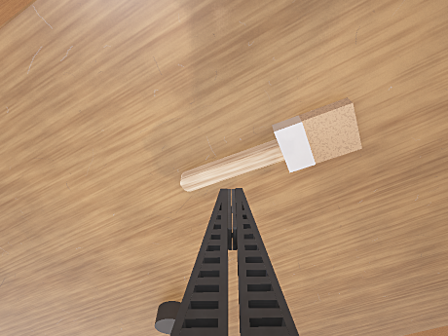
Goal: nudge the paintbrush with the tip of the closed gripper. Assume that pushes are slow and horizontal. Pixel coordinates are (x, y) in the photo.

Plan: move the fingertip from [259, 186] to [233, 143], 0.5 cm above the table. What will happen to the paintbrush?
It slides, and turns clockwise by about 25° (seen from above).

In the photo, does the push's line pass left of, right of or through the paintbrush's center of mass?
Left of it

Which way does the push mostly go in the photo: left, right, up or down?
up
